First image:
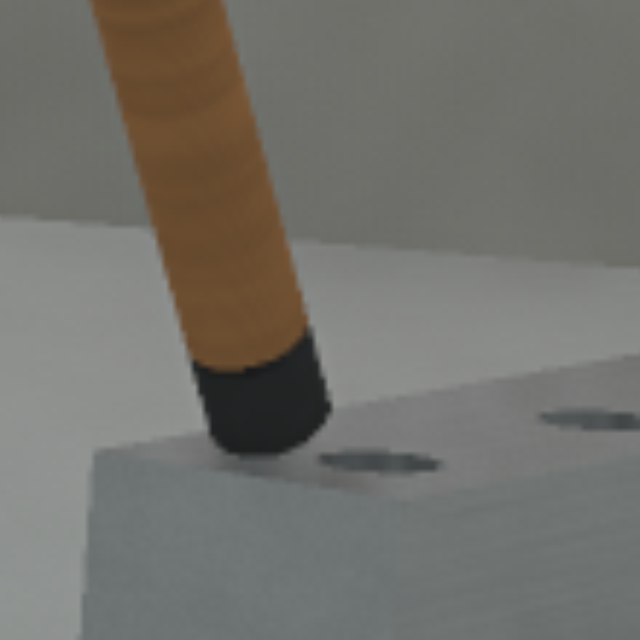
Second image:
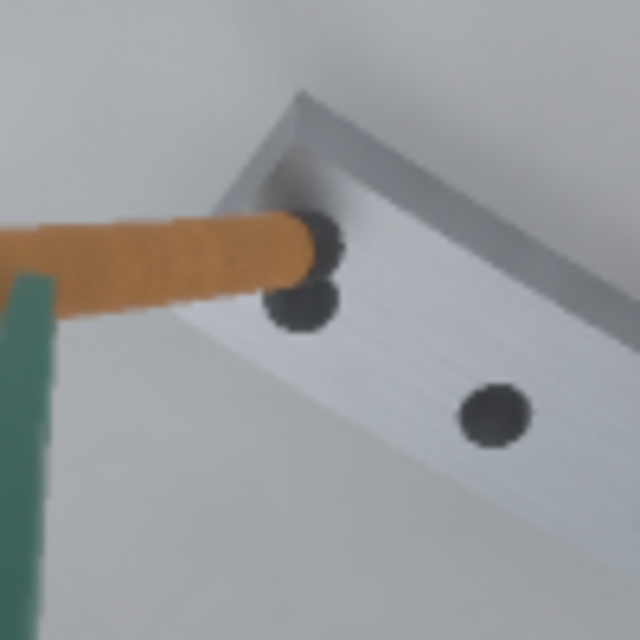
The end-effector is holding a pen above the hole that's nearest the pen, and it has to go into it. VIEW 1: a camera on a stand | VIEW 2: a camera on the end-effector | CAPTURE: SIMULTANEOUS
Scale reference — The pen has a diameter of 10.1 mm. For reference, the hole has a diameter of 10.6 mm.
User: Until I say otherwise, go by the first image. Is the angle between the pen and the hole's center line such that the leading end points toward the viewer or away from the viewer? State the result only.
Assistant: Away
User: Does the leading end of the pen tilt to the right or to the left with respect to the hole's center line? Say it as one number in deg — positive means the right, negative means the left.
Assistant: 15
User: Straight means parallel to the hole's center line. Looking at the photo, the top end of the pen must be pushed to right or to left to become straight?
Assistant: right
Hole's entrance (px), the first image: (380, 462)
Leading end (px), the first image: (273, 427)
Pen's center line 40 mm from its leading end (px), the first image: (166, 35)
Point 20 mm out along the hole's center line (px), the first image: (397, 223)
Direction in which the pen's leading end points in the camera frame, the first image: [0.10, 0.85, 0.52]
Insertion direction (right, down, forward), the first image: [-0.08, 1.00, 0.04]
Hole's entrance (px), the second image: (301, 299)
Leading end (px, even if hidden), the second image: (314, 246)
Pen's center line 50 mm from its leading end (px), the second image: (95, 269)
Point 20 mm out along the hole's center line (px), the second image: (295, 360)
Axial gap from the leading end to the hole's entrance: 2.2 mm
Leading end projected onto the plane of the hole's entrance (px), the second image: (314, 240)
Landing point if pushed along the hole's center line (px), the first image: (271, 453)
